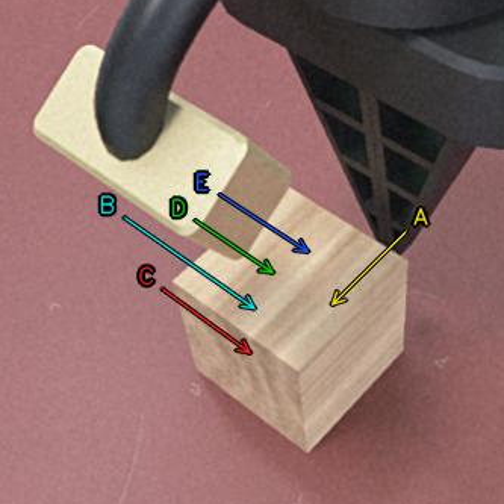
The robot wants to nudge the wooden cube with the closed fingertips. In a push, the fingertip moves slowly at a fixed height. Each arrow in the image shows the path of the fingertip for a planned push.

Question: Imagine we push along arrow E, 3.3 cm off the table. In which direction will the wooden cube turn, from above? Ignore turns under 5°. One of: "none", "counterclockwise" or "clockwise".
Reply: clockwise
